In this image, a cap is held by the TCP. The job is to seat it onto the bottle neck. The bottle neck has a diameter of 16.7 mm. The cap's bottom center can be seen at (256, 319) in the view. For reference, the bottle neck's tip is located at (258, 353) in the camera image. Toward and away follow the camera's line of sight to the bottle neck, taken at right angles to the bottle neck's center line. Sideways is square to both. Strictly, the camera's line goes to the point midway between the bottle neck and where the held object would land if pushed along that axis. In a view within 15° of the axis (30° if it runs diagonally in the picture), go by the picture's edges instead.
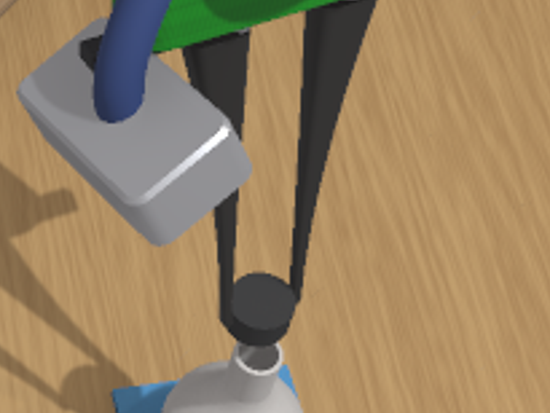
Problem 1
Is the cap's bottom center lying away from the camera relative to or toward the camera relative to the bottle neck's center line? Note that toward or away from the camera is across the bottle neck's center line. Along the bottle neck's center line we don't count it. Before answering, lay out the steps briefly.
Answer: Bottom at (256, 319), bottle neck at (258, 353)
Gap along the axis ≈ 11.3 mm
Pushed straight on, it lands at (250, 336)
Its miss has a component of 13.1 px away from the camera
Scale that way ≈ 2.5 px/mm
Offset = 13.1 / 2.5 = 5.2 mm
Answer: Away
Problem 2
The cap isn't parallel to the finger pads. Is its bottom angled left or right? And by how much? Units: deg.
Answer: 1° right
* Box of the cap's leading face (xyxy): [222, 291, 289, 347]
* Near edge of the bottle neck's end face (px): (251, 373)
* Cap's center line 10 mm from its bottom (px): (261, 303)
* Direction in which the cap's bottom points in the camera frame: [0.03, 0.48, 0.88]
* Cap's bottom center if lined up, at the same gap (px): (264, 335)
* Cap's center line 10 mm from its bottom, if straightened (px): (261, 302)
